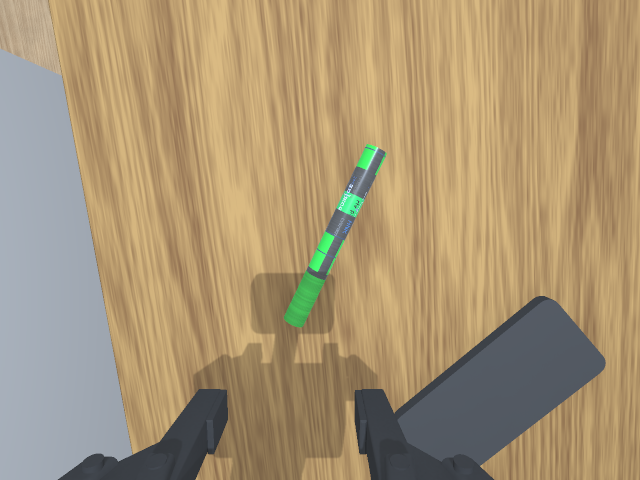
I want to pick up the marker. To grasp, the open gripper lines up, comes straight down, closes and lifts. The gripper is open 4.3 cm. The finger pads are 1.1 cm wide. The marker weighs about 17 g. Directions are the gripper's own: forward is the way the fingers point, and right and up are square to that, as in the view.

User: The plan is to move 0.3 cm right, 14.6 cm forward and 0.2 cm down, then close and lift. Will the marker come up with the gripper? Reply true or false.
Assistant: true

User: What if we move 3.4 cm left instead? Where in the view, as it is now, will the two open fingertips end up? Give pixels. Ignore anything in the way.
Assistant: (128, 403) and (255, 404)

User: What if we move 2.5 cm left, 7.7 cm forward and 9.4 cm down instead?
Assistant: (225, 472) and (297, 472)
